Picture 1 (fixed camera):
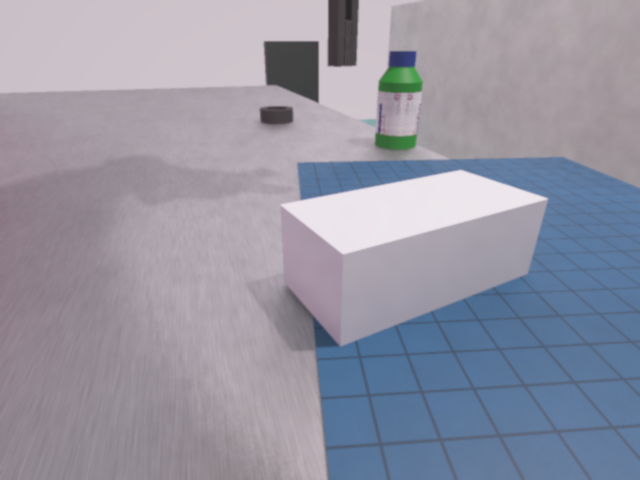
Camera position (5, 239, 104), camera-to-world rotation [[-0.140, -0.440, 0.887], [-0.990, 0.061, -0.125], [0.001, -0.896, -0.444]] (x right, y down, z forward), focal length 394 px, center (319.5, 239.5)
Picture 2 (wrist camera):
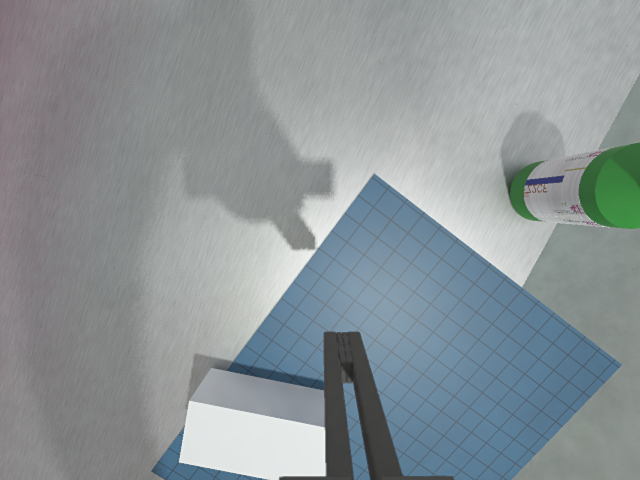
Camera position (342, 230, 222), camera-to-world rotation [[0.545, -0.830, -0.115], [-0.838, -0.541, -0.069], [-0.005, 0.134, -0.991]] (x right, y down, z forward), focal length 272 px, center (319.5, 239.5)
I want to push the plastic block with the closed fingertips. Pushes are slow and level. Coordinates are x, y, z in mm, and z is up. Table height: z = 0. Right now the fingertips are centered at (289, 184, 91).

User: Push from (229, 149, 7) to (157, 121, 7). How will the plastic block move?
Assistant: It slides, and turns clockwise by about 40° (seen from above).
